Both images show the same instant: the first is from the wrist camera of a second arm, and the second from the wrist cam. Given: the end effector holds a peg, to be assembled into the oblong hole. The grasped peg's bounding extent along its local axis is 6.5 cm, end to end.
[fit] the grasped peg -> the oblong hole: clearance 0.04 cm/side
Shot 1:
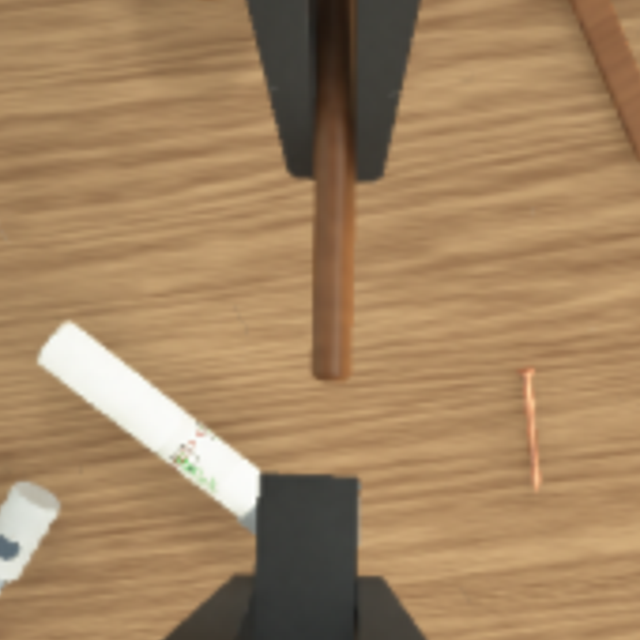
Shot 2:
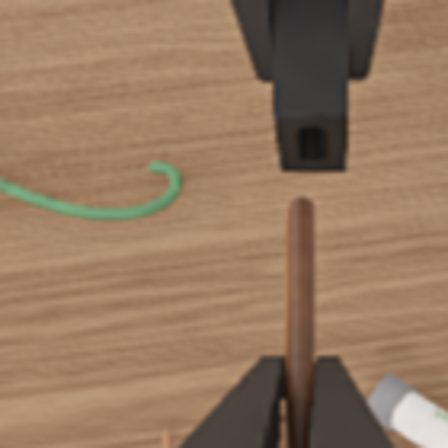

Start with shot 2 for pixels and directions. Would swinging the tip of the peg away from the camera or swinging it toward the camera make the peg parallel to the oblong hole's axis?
toward
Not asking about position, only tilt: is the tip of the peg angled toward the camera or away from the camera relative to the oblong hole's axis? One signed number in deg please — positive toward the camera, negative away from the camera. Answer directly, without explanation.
-8.2
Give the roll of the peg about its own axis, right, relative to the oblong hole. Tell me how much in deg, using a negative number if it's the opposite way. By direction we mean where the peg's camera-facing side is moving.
7.1
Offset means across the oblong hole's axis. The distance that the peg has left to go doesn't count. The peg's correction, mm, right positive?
2.0 mm
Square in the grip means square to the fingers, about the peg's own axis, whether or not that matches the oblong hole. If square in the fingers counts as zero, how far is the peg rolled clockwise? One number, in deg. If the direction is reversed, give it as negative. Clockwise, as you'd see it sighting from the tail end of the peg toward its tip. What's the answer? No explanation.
7.0
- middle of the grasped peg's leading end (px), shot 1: (331, 381)
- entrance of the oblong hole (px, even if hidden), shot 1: (313, 477)
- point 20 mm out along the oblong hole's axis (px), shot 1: (318, 319)
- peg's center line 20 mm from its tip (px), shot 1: (335, 215)
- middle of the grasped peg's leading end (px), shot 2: (299, 213)
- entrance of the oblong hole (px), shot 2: (312, 146)
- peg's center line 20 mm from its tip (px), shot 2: (299, 325)
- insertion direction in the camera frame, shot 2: [-0.01, -0.96, 0.26]
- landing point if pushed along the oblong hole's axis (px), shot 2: (300, 145)
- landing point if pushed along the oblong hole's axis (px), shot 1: (328, 477)
